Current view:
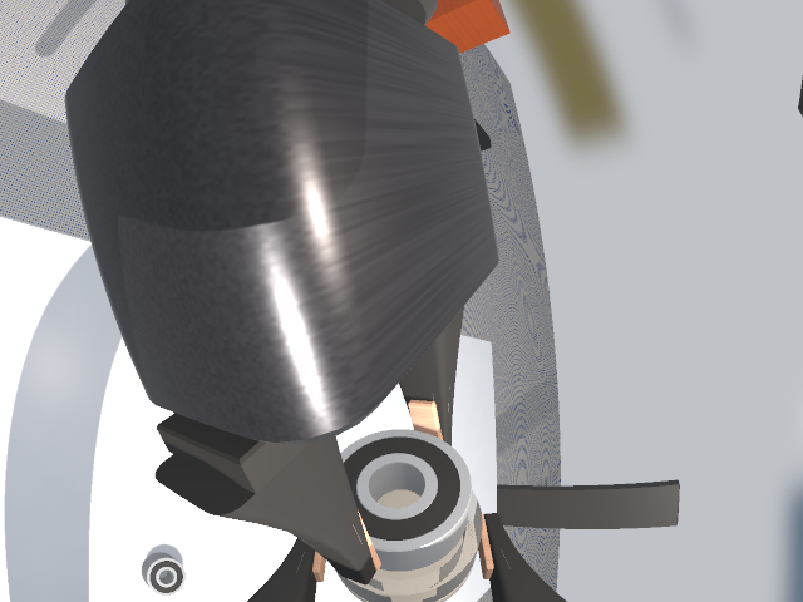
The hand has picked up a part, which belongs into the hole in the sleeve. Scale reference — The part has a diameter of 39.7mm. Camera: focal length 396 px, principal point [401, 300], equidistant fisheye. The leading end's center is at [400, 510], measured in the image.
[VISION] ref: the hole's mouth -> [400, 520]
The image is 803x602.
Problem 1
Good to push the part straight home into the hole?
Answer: Yes. It's lined up and straight, so push it straight in.
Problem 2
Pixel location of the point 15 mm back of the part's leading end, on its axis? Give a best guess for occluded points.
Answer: [396, 484]
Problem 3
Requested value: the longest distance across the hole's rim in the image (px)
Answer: 131 px
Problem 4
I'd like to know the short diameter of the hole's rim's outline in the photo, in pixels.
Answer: 111 px
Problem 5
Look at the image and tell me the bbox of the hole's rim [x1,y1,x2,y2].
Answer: [335, 468, 466, 579]
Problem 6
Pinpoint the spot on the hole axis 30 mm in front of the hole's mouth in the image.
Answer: [394, 467]
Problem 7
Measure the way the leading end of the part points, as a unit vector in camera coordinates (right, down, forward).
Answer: [0.06, 0.85, 0.52]
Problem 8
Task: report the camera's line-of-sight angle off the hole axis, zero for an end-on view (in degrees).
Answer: 27.0°
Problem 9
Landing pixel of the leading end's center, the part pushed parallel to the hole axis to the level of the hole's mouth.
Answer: [401, 519]
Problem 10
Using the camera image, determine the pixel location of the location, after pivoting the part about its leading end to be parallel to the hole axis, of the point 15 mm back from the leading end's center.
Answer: [397, 484]
